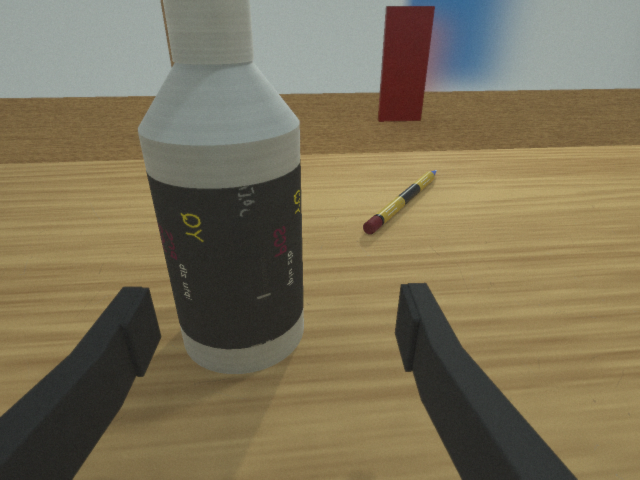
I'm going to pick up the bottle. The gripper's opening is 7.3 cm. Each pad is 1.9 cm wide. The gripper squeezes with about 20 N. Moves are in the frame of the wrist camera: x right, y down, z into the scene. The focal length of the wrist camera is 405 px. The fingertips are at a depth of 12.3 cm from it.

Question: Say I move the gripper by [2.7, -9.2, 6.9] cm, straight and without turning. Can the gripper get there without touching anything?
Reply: No
